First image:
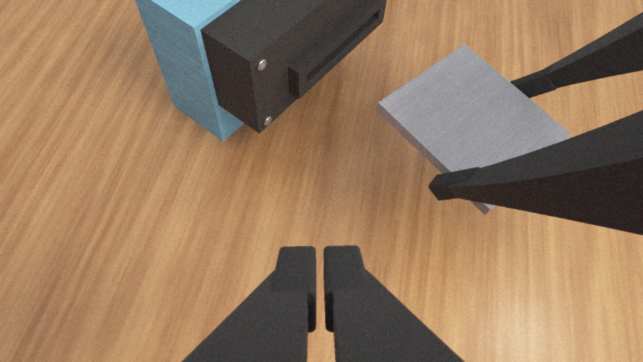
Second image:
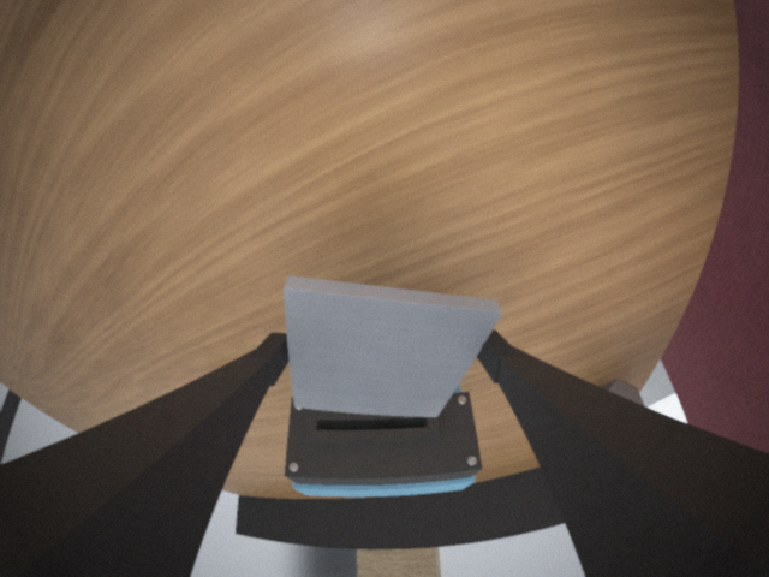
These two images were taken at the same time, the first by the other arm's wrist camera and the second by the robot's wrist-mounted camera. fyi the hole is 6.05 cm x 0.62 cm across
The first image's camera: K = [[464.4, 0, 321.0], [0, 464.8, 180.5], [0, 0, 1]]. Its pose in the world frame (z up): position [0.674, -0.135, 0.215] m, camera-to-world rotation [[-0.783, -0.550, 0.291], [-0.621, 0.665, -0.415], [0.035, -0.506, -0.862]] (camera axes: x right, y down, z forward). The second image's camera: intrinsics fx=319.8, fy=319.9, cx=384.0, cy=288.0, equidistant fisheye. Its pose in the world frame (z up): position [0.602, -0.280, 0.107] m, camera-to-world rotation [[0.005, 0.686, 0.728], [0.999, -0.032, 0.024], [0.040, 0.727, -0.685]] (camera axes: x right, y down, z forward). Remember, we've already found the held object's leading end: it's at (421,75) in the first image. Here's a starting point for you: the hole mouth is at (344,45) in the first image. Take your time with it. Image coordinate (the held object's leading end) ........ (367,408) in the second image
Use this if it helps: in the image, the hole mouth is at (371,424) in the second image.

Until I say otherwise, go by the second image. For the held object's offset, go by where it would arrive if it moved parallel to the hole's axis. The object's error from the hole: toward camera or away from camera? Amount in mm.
Toward camera, 8.0 mm.
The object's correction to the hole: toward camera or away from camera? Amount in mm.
Away from camera, 8.0 mm.
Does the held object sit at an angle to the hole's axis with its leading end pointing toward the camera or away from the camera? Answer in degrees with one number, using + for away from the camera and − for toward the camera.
-4
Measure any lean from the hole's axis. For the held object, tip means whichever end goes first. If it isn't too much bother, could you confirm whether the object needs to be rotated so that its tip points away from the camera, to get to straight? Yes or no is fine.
Yes
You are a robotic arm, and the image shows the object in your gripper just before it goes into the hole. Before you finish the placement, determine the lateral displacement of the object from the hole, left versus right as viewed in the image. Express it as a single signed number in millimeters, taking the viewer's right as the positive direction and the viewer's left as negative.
-1.3 mm
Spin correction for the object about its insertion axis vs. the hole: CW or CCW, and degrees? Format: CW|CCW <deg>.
CCW 2
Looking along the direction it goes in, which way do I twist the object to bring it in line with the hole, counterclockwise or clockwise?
Twist it 2° counterclockwise.
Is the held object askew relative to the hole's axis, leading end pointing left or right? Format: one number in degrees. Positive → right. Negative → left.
-11
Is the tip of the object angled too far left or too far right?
Too far left
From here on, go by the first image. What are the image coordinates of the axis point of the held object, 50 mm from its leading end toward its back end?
(504,149)
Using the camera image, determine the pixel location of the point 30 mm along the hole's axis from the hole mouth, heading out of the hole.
(394,73)
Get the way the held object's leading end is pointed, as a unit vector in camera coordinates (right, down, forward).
[-0.65, -0.70, 0.28]
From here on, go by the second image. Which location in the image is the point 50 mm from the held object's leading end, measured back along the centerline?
(389,330)
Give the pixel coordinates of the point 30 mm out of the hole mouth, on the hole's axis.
(369,403)
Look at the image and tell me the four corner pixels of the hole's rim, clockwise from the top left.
(317,419), (426,416), (427,426), (316,429)
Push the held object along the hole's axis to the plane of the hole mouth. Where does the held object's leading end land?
(371,438)
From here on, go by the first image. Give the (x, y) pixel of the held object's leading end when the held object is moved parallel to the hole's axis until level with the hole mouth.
(346,32)
